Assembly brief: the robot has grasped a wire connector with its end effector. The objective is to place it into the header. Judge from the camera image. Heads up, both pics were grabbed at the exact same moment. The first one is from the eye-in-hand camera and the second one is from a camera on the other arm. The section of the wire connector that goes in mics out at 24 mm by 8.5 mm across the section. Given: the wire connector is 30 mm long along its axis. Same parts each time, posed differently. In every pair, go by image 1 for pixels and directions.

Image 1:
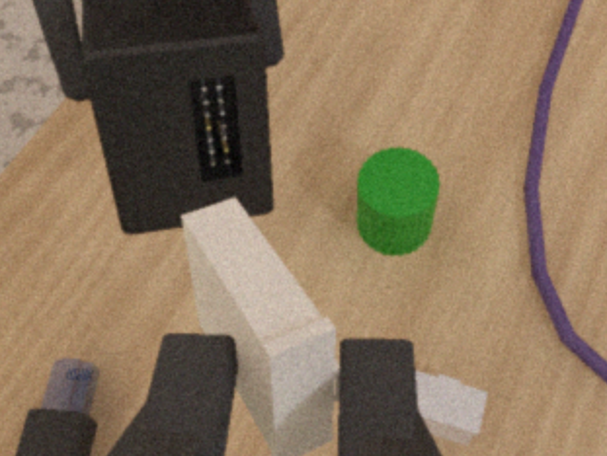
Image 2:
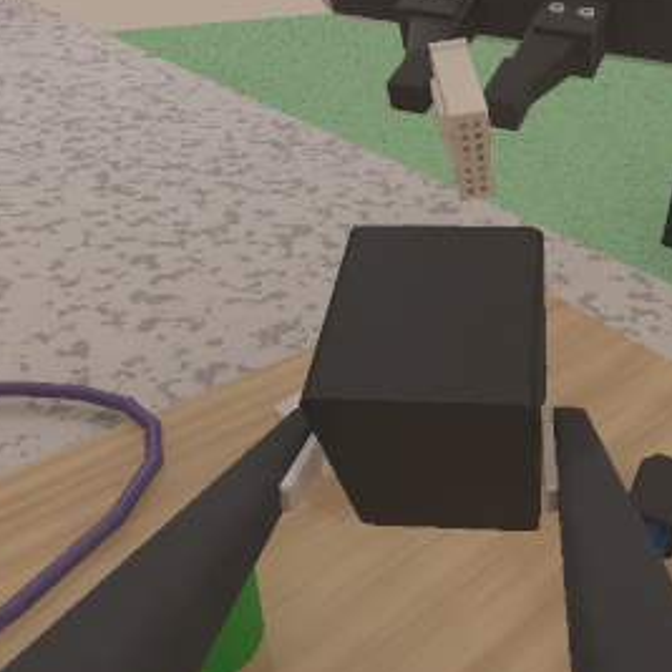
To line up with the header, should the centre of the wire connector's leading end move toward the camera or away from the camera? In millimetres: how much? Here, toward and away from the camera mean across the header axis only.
2.0 mm away
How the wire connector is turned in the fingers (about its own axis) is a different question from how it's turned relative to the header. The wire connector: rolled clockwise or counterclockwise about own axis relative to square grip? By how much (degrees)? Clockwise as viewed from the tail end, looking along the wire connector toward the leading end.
0.5° clockwise
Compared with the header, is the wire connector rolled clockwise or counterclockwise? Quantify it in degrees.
0.0°

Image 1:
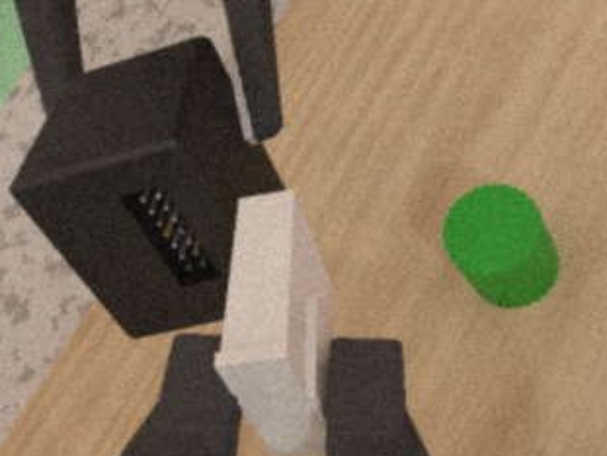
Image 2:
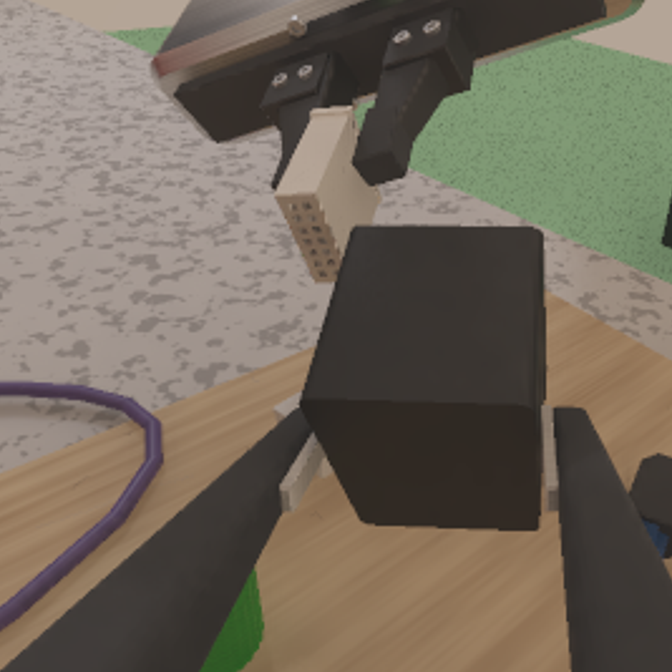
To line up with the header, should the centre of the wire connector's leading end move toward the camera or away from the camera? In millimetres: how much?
14.8 mm away
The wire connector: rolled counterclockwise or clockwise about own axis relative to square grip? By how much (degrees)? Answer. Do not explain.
14.0° counterclockwise
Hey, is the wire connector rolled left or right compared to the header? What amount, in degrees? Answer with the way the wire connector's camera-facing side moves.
5.1° right
